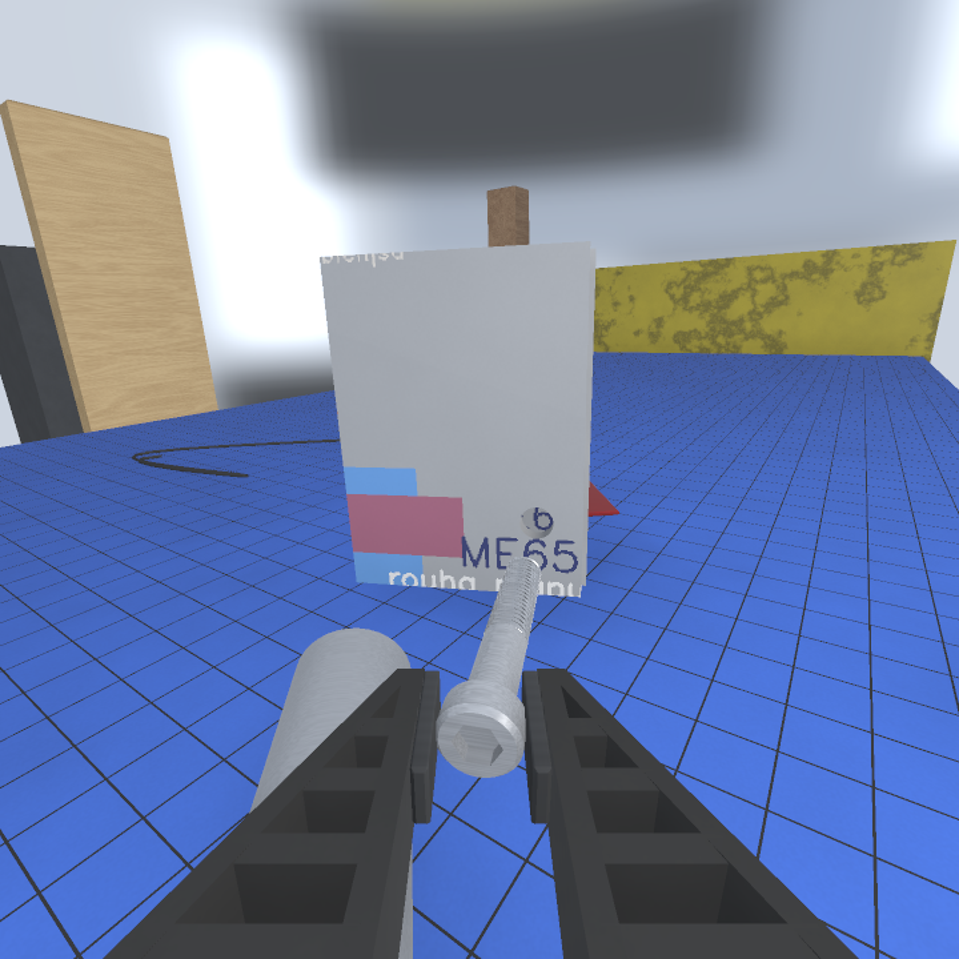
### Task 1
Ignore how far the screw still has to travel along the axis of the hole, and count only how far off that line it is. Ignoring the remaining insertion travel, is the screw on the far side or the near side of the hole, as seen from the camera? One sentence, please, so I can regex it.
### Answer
It is on the near side.
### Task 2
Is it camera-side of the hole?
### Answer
Yes.
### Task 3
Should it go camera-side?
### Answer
No.
